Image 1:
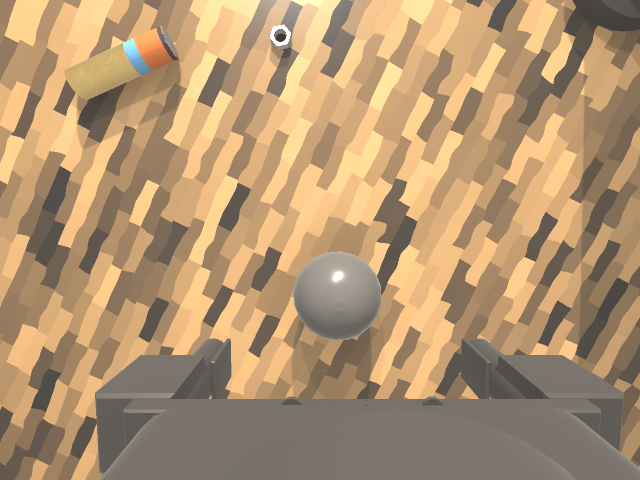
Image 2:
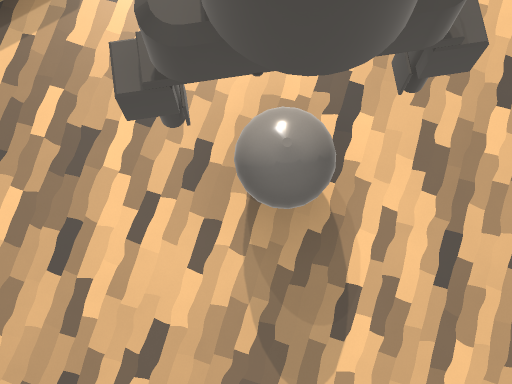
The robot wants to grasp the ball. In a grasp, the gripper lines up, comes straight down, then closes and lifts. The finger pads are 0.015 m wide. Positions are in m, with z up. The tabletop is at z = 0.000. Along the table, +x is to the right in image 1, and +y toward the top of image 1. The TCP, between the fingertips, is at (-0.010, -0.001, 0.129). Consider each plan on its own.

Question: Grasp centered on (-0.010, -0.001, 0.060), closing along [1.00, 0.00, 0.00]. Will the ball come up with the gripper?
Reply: No

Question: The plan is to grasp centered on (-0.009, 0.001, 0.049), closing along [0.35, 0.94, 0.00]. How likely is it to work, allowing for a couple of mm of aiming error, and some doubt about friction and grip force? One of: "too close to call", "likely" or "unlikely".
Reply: unlikely
